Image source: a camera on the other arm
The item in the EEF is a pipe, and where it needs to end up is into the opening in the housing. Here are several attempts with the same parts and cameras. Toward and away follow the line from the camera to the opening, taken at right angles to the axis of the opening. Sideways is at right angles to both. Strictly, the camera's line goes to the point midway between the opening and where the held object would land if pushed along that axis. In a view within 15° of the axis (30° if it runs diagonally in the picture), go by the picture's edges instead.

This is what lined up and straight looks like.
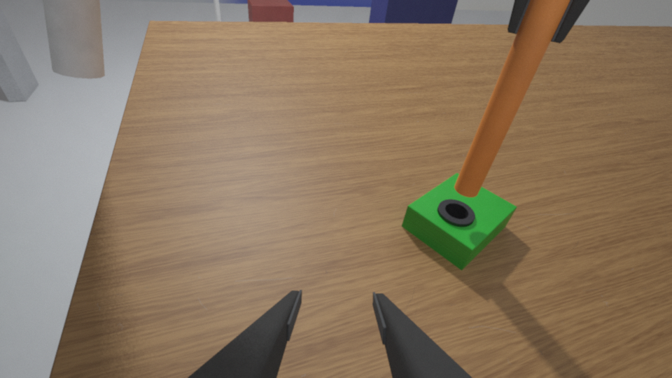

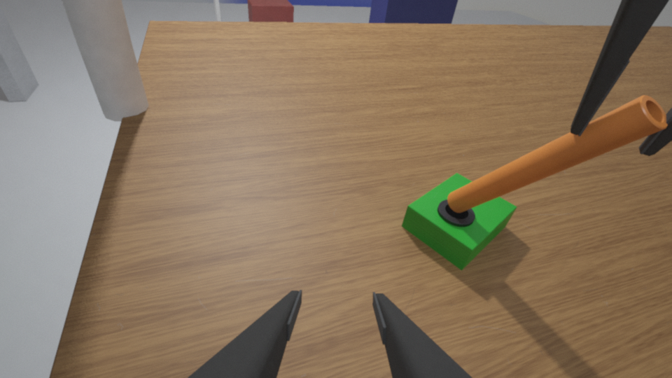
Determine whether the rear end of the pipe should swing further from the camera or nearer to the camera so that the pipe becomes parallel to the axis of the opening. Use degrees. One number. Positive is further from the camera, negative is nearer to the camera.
+16

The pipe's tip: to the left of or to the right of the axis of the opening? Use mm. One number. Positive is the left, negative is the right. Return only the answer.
+2.8
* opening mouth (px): (456, 210)
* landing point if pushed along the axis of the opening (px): (454, 206)

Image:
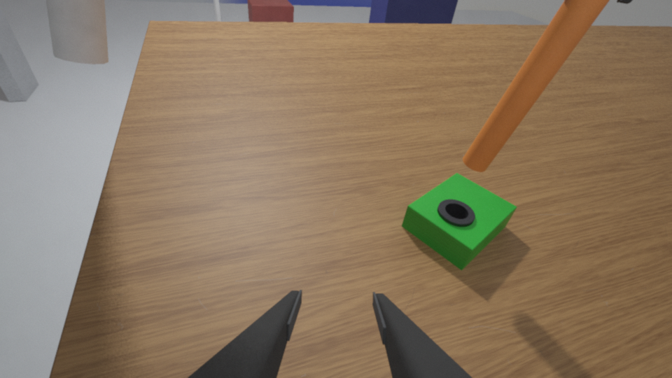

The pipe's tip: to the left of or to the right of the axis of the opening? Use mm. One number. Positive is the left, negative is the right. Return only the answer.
+2.0
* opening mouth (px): (456, 210)
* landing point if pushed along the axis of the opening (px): (454, 210)

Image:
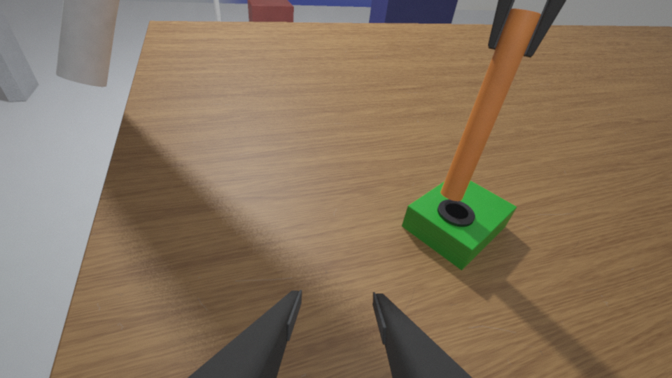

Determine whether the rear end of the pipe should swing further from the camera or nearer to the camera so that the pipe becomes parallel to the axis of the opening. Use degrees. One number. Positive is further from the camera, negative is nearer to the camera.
-12

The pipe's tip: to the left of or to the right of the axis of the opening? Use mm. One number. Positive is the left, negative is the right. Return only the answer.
+8.5
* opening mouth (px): (456, 210)
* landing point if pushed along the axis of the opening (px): (448, 202)
